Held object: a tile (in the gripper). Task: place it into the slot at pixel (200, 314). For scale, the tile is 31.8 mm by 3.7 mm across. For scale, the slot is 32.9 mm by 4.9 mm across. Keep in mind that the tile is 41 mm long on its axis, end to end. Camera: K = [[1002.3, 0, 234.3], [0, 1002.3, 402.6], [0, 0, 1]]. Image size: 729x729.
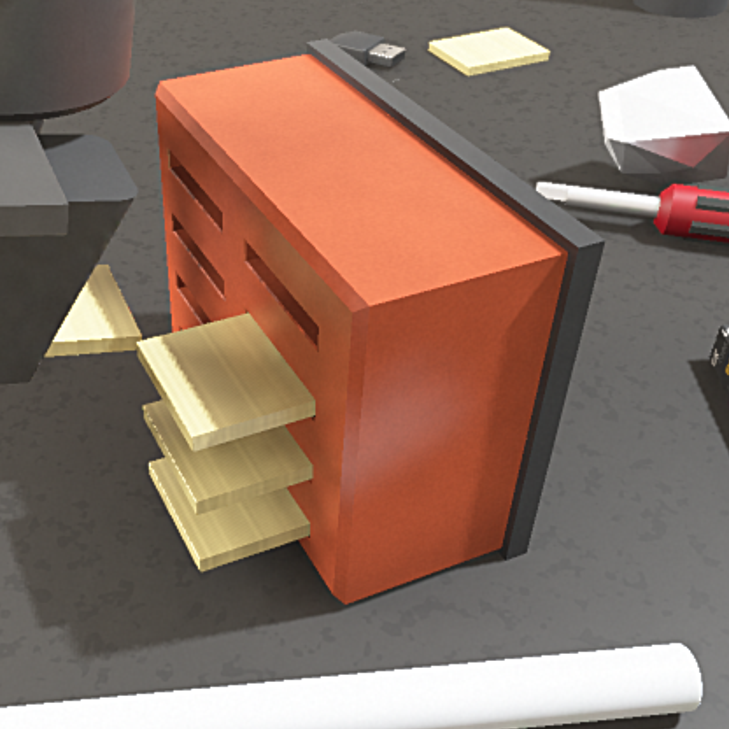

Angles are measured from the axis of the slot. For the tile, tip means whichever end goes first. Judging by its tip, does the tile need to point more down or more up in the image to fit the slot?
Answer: up

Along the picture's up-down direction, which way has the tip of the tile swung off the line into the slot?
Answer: Downward

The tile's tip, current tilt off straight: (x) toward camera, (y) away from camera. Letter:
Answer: y

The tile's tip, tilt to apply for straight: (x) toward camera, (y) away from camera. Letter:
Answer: x

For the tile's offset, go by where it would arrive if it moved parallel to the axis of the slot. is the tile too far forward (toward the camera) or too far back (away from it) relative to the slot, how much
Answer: too far forward, 4.1 mm

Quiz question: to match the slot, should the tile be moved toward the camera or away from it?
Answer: Away from it

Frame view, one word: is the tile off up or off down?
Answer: up
